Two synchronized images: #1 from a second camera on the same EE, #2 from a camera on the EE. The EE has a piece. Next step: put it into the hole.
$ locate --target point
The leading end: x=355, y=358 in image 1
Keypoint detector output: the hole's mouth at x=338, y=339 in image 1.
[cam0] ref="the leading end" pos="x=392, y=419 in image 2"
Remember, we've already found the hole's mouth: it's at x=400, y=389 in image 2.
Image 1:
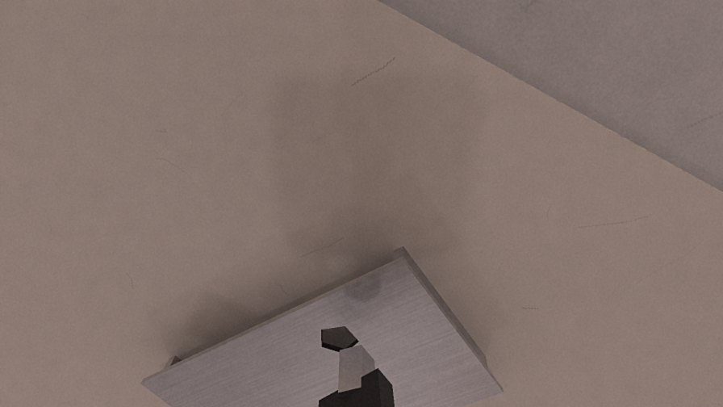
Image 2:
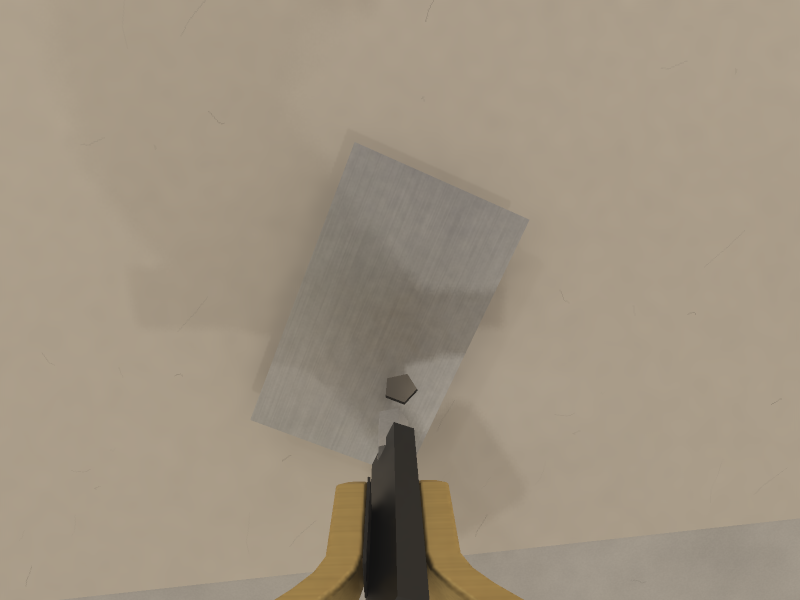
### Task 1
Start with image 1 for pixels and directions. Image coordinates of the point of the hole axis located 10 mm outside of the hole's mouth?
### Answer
x=333, y=370
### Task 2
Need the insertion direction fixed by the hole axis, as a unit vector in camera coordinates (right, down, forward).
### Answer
[0.07, -0.53, 0.84]
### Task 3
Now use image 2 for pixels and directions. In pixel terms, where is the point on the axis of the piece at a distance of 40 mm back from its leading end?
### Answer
x=394, y=550
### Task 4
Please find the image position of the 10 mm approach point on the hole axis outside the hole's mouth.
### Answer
x=400, y=403
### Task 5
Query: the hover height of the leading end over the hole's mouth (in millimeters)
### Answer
9 mm
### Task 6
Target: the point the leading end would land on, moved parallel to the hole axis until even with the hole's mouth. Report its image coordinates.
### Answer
x=392, y=405
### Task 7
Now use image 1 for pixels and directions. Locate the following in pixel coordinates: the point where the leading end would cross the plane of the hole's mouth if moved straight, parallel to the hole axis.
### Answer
x=357, y=332
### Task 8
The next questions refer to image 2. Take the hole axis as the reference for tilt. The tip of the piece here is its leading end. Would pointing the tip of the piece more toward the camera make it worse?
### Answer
Yes
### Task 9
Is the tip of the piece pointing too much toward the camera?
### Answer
Yes
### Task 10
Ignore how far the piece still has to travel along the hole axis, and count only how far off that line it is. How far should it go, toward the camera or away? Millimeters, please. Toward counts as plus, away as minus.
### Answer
+6 mm
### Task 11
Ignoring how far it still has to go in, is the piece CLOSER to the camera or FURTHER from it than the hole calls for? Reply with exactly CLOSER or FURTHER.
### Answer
FURTHER
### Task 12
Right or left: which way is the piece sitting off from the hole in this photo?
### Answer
left
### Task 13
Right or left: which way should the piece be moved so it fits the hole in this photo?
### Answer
right
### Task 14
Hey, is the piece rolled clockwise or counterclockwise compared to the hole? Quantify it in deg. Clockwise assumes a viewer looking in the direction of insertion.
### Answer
0 deg
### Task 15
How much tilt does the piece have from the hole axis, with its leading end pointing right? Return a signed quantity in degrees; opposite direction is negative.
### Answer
-1
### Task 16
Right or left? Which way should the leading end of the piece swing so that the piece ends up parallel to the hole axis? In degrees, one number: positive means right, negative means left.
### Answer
+1
